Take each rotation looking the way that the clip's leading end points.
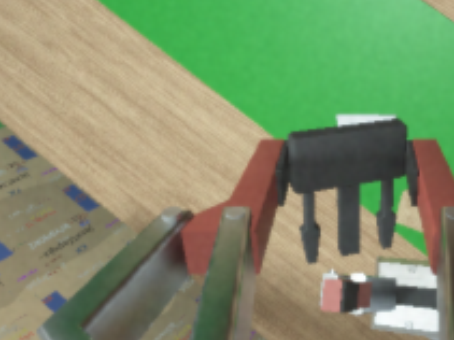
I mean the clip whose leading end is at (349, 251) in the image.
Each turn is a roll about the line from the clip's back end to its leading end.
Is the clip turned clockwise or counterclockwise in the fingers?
Counterclockwise
